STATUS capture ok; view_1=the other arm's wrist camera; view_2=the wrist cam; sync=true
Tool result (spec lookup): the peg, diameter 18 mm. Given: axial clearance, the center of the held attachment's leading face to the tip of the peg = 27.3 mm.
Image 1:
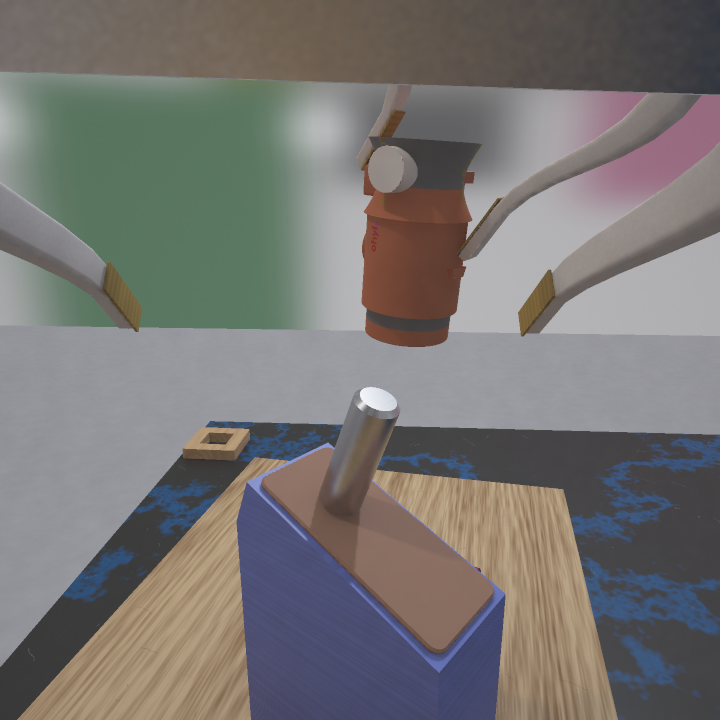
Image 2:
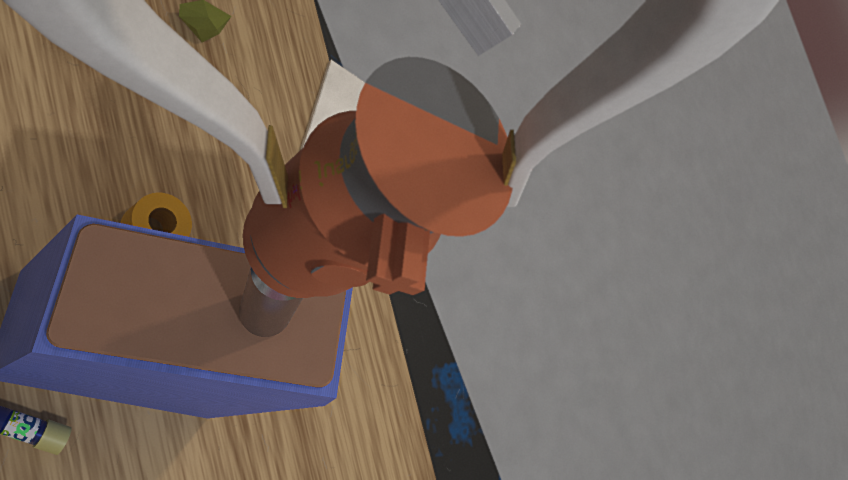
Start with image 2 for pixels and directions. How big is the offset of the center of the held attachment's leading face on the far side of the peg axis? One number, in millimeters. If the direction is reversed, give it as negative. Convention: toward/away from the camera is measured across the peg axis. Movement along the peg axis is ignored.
-2.0
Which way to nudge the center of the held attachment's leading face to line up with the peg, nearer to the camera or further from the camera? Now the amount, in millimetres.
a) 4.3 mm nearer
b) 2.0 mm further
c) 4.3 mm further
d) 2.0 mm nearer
b
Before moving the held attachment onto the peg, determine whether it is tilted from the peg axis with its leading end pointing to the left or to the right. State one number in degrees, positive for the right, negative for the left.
-15
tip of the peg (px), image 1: (378, 398)
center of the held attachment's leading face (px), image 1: (406, 333)
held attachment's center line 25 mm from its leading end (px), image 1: (413, 259)
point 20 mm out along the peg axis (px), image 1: (396, 352)
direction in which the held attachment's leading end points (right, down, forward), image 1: [-0.06, 0.93, 0.36]
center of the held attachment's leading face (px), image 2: (297, 243)
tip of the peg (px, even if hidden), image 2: (283, 268)
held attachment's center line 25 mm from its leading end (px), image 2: (344, 210)
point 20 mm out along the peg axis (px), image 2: (293, 244)
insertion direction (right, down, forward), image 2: [-0.31, 0.34, 0.89]
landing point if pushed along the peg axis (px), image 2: (283, 275)
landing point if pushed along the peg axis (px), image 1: (381, 396)
